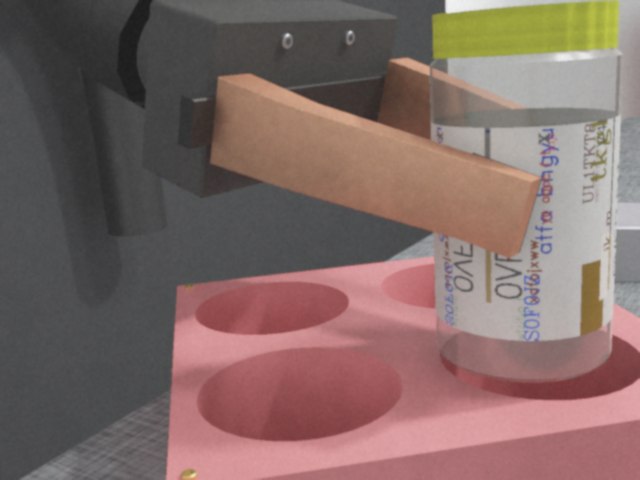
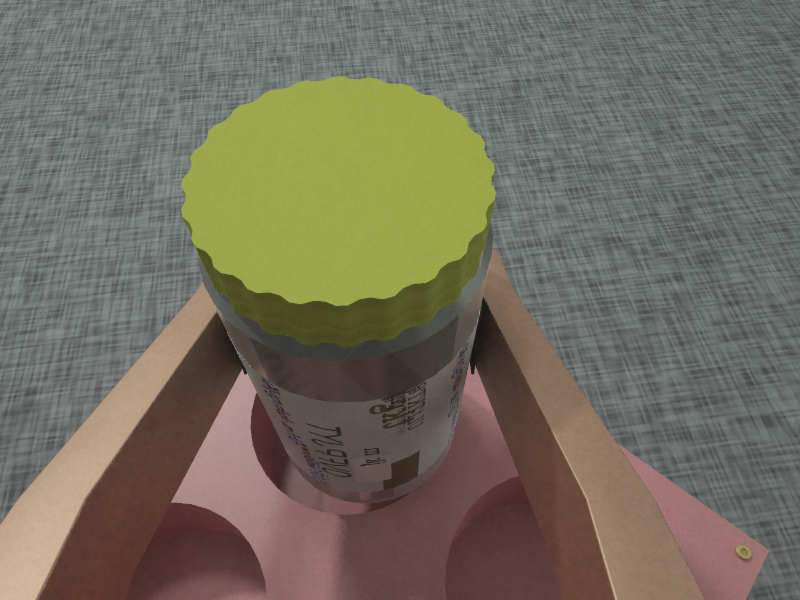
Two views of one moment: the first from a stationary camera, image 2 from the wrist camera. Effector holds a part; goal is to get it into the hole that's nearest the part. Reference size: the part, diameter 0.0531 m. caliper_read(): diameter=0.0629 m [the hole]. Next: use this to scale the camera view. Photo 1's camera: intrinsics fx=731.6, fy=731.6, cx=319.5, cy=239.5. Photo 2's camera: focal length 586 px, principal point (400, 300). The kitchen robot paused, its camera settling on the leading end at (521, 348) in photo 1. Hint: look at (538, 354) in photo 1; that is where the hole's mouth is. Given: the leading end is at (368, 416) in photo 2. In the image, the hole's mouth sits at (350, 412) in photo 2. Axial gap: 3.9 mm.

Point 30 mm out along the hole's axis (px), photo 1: (539, 265)
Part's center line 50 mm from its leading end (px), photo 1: (521, 193)
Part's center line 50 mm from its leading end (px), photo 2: (359, 336)
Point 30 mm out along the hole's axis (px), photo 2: (342, 369)
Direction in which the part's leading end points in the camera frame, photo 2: [0.00, 0.55, 0.84]
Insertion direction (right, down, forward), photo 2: [0.00, 0.55, 0.84]
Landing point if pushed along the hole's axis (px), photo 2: (369, 421)
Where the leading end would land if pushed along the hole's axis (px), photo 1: (521, 359)
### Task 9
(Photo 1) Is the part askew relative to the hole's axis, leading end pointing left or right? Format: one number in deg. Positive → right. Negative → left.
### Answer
0
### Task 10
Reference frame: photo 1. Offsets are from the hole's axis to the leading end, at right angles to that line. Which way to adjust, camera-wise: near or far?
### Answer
Far.
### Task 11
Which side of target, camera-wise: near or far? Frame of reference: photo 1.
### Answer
Near.
